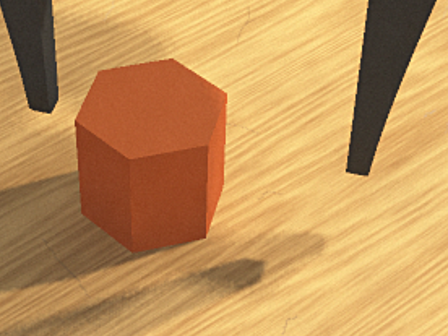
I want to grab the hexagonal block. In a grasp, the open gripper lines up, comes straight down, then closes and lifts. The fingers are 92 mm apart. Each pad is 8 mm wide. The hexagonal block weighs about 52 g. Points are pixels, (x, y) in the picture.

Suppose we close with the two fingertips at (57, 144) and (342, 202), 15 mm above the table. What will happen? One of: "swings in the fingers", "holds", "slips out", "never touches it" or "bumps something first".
holds
